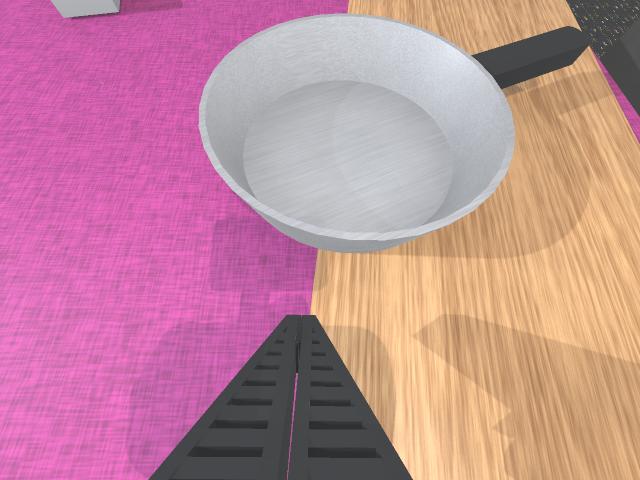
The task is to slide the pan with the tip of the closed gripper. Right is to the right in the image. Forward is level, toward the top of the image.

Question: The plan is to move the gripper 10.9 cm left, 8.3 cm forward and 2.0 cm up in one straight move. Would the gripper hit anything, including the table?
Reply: No
